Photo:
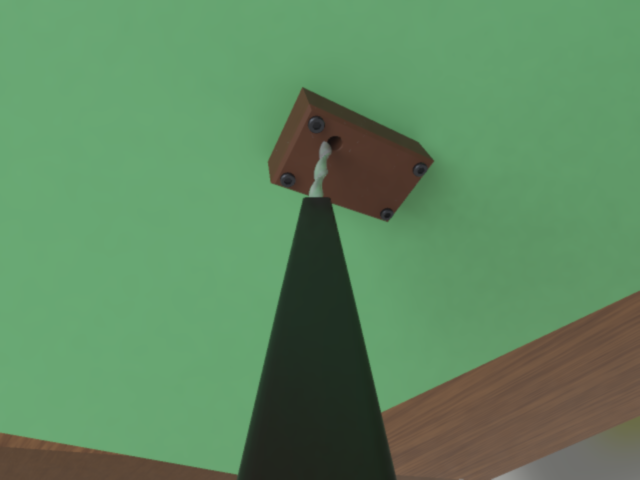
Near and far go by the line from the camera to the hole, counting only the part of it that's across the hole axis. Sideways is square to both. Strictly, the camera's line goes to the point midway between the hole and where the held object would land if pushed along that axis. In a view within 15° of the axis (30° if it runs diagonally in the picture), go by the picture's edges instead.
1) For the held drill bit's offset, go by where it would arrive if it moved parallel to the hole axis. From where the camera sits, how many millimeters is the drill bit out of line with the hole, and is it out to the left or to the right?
3.2 mm, to the left

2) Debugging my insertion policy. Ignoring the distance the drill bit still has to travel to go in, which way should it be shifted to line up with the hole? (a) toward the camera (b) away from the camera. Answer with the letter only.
b

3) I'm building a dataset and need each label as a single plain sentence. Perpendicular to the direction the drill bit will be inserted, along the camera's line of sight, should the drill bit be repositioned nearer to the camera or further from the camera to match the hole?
It should be repositioned further from the camera.

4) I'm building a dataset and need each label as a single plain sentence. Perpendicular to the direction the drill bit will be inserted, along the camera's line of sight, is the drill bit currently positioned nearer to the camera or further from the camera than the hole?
It is positioned nearer to the camera.

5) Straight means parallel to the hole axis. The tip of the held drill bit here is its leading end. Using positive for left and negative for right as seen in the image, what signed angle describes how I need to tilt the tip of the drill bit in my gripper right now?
20°
